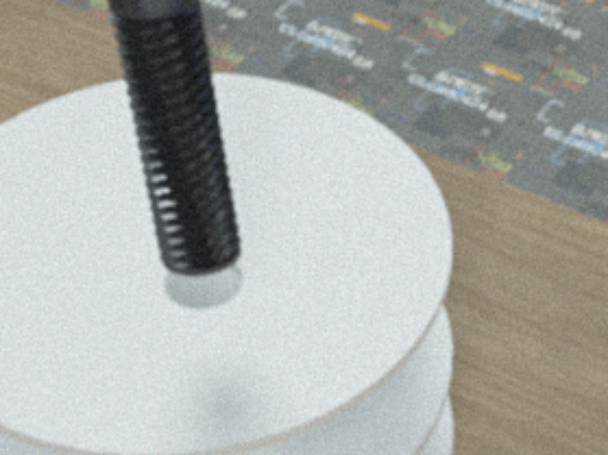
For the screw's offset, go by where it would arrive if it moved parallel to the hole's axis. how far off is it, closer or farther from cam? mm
closer, 19 mm
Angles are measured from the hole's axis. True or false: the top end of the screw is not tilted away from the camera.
False
